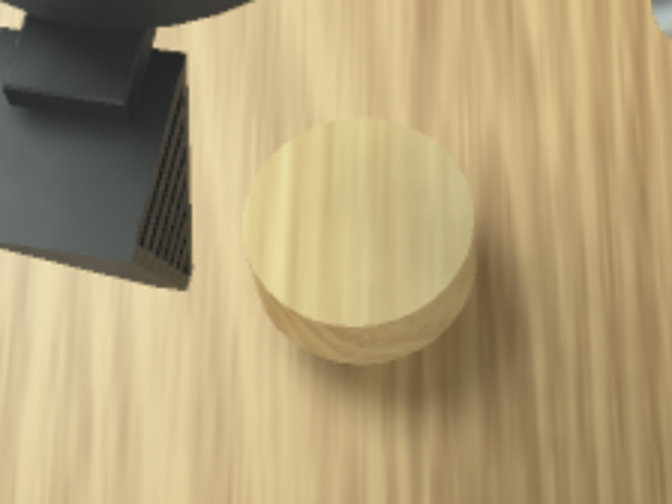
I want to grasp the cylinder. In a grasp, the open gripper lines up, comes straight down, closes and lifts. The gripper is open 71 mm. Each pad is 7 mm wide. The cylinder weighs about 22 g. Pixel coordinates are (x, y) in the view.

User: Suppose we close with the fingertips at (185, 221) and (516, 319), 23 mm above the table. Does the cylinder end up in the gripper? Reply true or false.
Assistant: false
